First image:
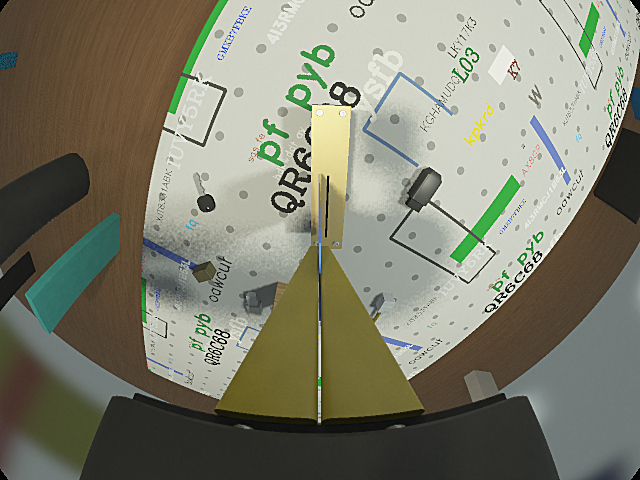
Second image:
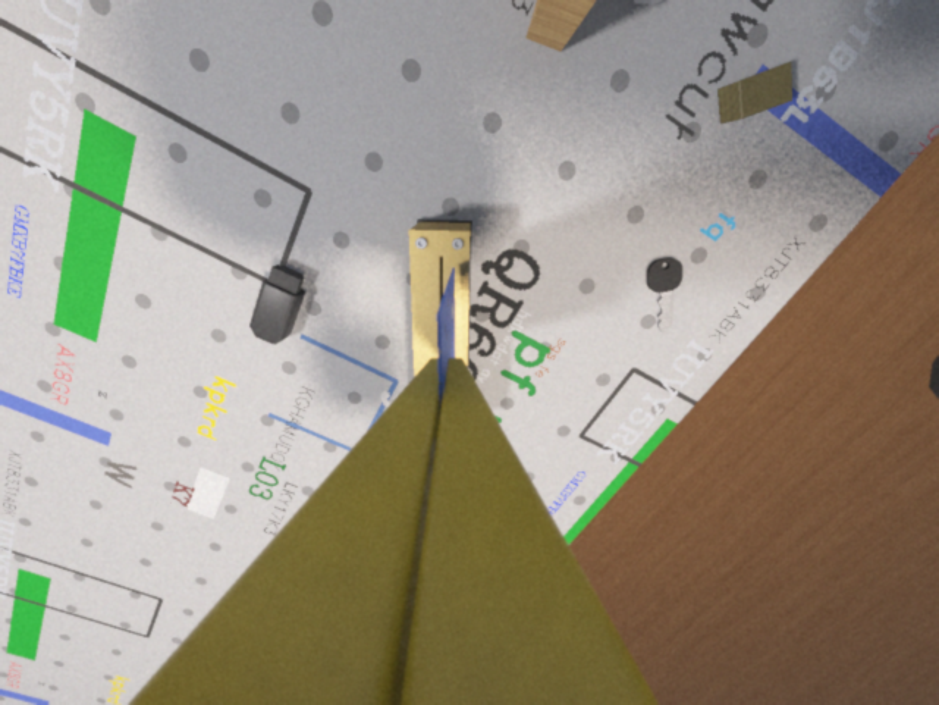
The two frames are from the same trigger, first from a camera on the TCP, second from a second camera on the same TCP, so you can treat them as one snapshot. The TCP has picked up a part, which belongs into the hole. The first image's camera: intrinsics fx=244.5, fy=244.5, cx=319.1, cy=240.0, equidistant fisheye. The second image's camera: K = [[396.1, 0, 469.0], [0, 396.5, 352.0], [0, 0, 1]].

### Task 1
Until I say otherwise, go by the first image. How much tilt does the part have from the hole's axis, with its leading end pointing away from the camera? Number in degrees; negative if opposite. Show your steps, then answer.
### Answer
If it were straight, the part would be seen about 24° from end-on
It's seen about 27° from end-on
Its back end leans 27 - 24 = 3° further from the camera, so its leading end points nearer to the camera
Final answer: -3
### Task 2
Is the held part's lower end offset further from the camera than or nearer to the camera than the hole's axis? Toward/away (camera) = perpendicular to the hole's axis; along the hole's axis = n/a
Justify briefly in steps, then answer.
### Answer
The first image: leading end at (318, 207), hole at (327, 208)
The second image: leading end at (454, 324), hole at (441, 313)
Let g be the gap along the axis, d the offset away from the first image's camera, and s the offset to the right in the first image
s ≈ -6.3 mm
In the first image it looks -1.5 mm out along the axis: 0.41 g + 0.91 d + 0.04 s = -1.5
In the second image it looks 3.6 mm out along the axis: 0.31 g - 0.91 d + 0.26 s = 3.6
Solving: g = 5.5 mm, d = -3.9 mm
Final answer: Nearer
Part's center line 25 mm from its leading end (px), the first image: (319, 223)
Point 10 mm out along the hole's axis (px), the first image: (327, 213)
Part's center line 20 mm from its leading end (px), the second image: (452, 337)
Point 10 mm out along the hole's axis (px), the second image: (440, 320)
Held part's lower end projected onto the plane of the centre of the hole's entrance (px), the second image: (455, 320)
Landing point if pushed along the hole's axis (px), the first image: (318, 204)
